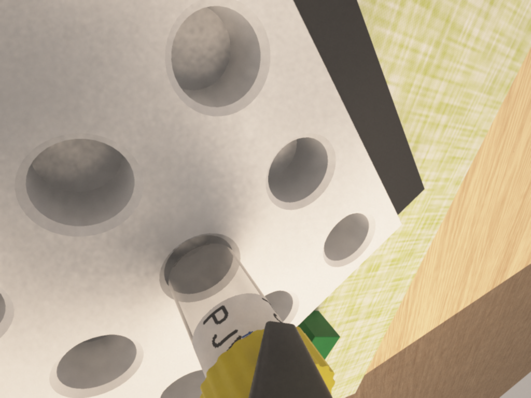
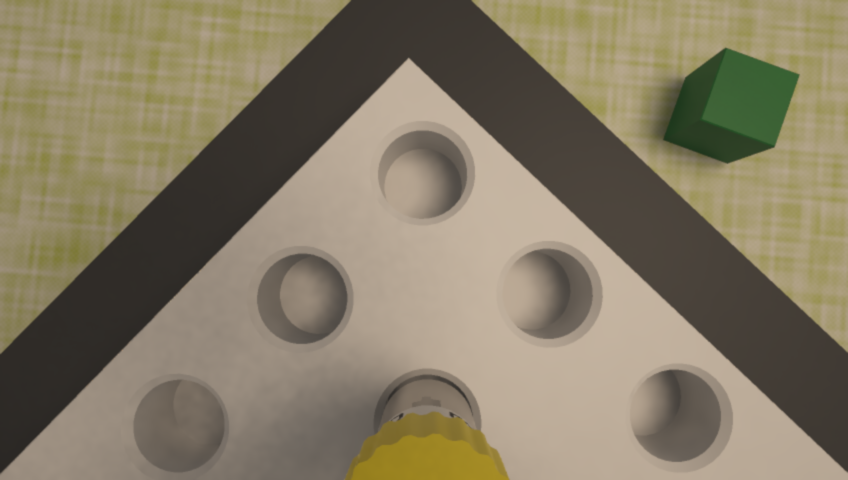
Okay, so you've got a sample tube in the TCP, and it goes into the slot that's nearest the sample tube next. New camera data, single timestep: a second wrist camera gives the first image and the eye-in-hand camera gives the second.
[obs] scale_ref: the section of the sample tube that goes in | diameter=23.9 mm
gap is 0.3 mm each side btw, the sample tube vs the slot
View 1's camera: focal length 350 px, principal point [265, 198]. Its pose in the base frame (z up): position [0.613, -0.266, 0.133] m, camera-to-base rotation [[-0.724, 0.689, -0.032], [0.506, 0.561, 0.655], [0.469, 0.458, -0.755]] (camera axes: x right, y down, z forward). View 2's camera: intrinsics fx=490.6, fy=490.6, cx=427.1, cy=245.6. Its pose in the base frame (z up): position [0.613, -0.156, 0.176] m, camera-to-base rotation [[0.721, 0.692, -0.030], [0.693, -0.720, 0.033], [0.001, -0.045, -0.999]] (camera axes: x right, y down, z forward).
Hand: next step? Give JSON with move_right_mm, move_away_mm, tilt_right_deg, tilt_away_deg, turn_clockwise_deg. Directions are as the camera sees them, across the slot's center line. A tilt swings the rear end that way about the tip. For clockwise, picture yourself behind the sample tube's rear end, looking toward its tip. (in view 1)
{"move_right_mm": 0.0, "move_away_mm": 0.0, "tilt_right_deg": 0, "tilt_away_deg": 0, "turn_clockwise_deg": 0}
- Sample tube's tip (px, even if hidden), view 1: [203, 271]
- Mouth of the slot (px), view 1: [202, 269]
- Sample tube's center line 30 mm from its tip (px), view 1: [240, 339]
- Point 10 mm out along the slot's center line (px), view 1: [212, 288]
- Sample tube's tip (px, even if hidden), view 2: [427, 424]
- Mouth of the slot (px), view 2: [427, 423]
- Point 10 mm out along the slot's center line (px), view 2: [427, 435]
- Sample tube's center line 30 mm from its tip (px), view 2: [427, 472]
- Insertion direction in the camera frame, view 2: [0.00, 0.05, 1.00]
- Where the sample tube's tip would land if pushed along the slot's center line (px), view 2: [427, 423]
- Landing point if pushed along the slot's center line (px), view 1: [202, 269]
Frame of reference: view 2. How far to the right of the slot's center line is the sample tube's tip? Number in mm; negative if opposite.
0.0
